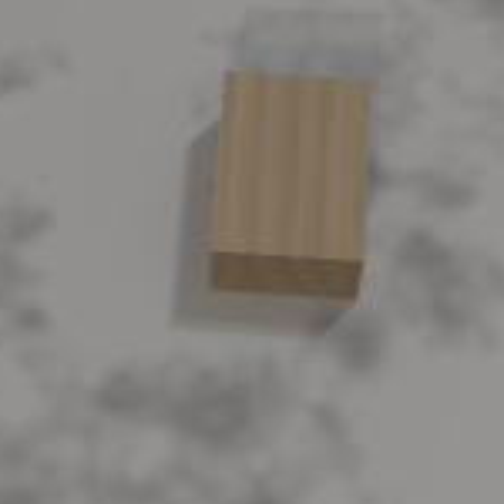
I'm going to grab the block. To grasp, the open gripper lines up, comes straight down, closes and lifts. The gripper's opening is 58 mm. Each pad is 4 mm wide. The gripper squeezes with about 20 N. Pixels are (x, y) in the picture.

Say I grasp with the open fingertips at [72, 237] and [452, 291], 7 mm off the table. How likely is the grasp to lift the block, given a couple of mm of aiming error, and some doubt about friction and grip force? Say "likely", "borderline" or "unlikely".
borderline
